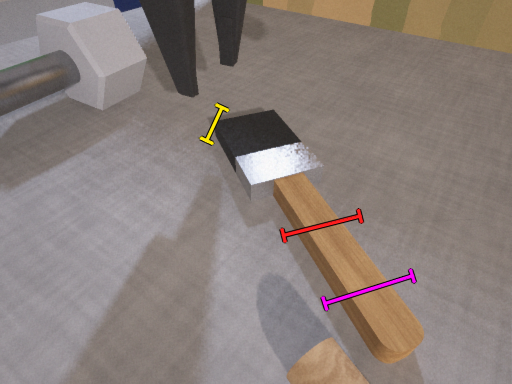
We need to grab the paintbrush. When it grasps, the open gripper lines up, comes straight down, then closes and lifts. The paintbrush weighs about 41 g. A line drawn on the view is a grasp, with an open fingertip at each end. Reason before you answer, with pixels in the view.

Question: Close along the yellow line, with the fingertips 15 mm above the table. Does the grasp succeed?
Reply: Open fingertips: [206, 140] and [222, 107]
Way in: clear.
Between the pads: nothing. They close 3 mm short of it.
Answer: No.
